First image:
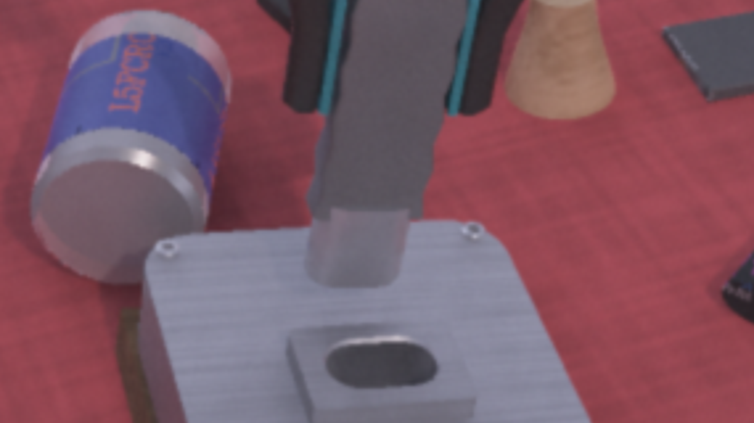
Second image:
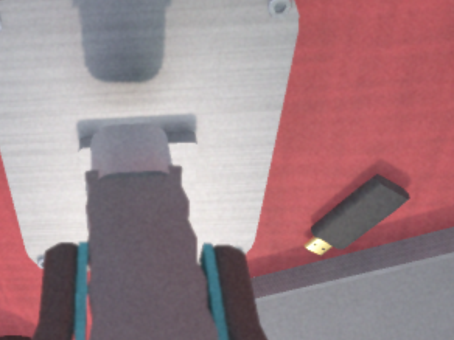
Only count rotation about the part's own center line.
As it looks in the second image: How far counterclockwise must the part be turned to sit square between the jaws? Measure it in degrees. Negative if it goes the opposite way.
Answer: -4

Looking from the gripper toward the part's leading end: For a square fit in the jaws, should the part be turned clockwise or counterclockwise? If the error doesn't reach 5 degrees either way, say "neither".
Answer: neither

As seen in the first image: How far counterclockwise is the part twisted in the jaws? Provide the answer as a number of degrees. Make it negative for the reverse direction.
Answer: 4

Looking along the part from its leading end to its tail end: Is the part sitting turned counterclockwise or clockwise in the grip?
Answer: Clockwise
